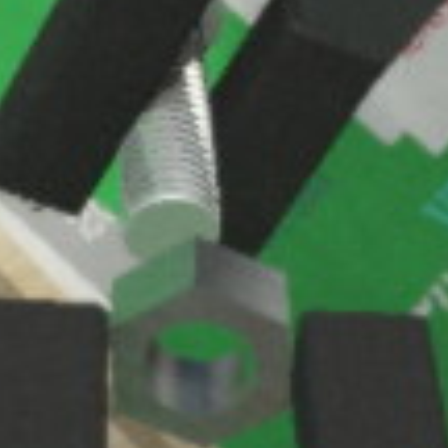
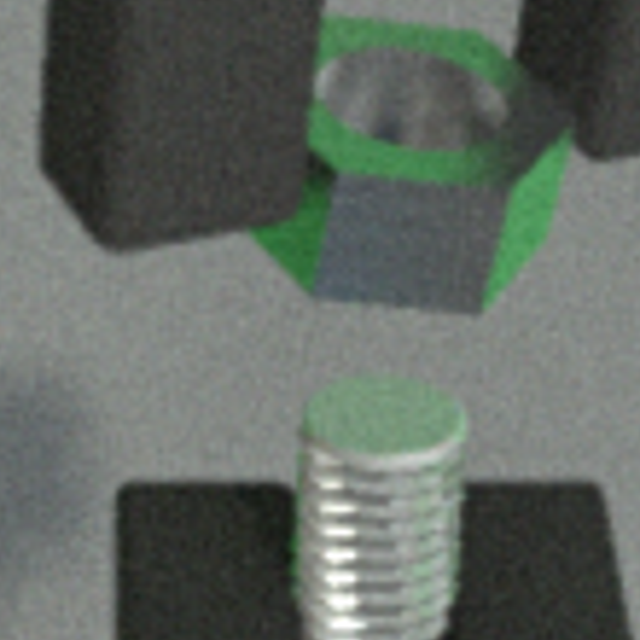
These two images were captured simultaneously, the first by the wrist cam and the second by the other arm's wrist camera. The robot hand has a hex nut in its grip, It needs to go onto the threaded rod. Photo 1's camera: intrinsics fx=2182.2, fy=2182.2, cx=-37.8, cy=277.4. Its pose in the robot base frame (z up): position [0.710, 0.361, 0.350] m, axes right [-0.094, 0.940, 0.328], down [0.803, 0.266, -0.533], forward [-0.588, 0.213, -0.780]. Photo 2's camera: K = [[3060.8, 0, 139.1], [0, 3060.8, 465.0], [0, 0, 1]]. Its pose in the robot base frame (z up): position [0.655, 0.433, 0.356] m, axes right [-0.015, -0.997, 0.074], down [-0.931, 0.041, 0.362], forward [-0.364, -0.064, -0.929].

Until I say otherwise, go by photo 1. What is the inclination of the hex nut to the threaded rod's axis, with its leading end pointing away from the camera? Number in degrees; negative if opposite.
+9
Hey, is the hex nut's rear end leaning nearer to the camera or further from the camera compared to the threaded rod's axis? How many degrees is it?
Nearer, 9°
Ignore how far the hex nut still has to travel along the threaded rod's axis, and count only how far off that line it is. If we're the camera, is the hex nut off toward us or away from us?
toward us
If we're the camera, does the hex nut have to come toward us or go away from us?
away from us
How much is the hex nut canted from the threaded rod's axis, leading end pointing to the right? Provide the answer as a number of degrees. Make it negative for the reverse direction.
+4
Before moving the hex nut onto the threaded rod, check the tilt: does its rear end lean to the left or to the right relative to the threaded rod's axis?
Left
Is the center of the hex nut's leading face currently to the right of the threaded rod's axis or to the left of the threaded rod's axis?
Right
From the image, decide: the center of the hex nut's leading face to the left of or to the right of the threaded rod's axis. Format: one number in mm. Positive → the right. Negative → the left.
+1.9
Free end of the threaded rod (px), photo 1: [171, 233]
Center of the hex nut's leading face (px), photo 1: [201, 315]
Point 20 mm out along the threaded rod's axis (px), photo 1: [184, 417]
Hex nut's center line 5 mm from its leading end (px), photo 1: [200, 354]
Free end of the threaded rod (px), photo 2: [383, 414]
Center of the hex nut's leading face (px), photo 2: [382, 228]
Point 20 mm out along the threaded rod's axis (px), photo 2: [403, 25]
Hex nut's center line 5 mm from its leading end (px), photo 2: [403, 133]
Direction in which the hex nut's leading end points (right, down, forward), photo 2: [-0.14, 0.77, 0.62]
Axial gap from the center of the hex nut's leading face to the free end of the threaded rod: 11.3 mm
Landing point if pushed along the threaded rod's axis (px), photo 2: [371, 442]
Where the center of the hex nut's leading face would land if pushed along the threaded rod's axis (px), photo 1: [194, 215]
